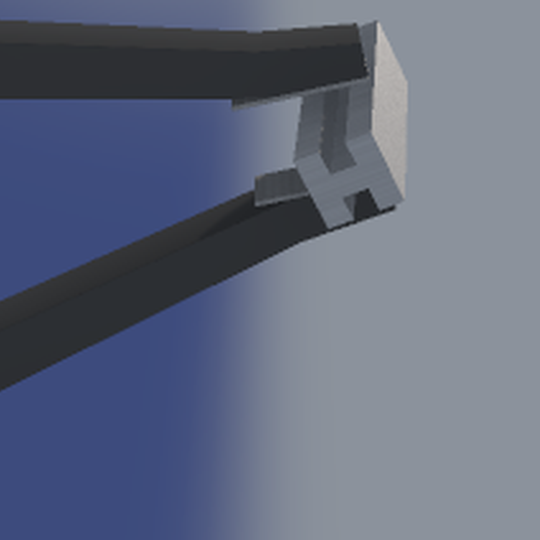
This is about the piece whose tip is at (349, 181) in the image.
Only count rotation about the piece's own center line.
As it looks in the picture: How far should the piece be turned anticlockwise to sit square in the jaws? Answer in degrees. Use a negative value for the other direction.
-12
